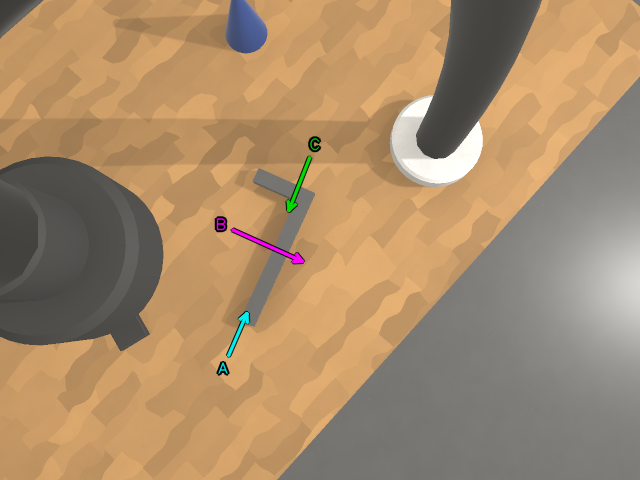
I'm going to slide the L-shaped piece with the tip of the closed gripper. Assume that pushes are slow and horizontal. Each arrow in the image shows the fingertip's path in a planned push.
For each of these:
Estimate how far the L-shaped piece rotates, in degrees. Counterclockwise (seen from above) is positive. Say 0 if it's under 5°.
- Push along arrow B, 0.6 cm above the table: 22
